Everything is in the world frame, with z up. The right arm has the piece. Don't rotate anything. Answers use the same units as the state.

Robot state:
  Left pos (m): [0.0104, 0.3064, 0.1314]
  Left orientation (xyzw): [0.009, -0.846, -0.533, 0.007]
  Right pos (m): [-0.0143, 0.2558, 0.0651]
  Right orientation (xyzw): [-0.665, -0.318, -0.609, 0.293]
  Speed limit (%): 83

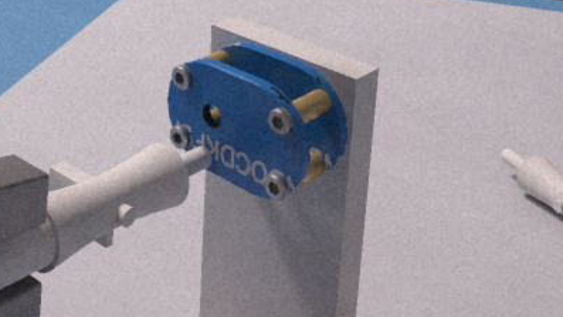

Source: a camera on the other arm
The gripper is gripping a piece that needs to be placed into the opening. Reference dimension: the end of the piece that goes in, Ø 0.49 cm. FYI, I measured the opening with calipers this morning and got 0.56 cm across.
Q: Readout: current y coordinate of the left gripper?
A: 0.3064
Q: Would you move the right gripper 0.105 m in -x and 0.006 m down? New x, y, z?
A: [-0.1193, 0.2558, 0.0591]
